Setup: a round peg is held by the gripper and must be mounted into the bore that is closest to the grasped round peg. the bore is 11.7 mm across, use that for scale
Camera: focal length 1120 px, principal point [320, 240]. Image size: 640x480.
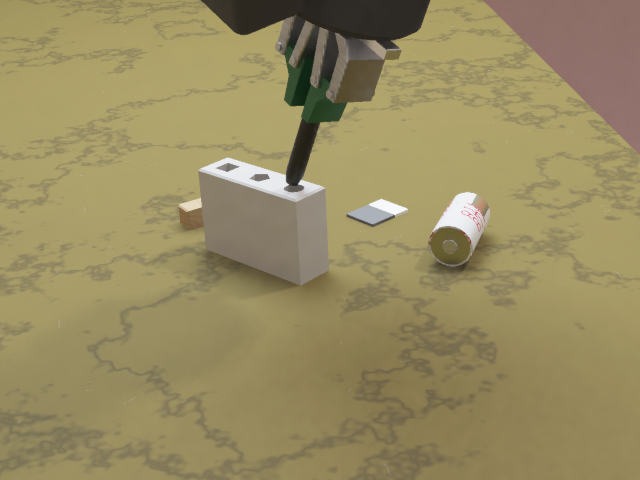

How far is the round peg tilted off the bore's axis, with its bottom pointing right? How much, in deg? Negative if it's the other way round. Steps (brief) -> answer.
Bottom at [291, 182]
30 mm back along its center line: [306, 136]
If it were straight, that would be at [288, 132]
The difference has a component of 16.8 px right
At about 1.83 px/mm, that's 16.8 / 1.83 = 9.2 mm
Its upper end leans asin(9.2 / 30) = 18° that way, so its bottom points left
Final answer: -18
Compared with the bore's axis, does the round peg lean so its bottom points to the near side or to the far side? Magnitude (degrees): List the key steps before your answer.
If it were straight, the round peg would be seen about 68° from end-on
It's seen about 60° from end-on
Its upper end leans 68 - 60 = 8° to the near side, so its bottom points to the far side
Final answer: 8° to the far side
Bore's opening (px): [294, 188]
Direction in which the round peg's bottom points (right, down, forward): [-0.27, 0.80, 0.53]
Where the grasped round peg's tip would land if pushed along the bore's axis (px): [292, 188]
